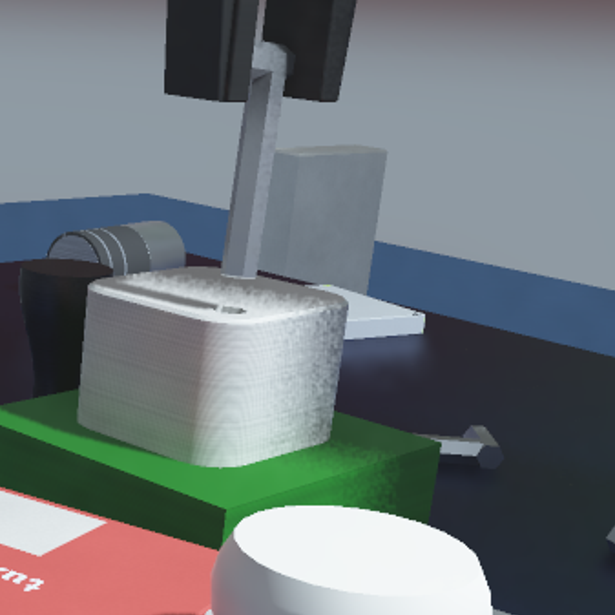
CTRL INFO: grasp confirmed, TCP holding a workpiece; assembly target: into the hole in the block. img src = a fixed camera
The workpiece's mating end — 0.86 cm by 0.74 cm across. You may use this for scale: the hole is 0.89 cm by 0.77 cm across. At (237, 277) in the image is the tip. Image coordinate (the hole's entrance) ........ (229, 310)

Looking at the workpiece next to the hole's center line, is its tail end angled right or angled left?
right
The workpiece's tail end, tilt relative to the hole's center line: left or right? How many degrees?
right, 1.6°
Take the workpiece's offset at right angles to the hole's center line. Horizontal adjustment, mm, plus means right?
-1 mm
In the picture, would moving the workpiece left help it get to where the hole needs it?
Yes
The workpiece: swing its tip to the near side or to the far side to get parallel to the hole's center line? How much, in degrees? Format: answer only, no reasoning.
far side, 7.5°
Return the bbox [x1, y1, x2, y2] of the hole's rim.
[211, 306, 247, 314]
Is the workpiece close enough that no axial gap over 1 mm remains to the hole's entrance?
no
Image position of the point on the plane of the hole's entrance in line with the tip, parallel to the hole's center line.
(233, 311)
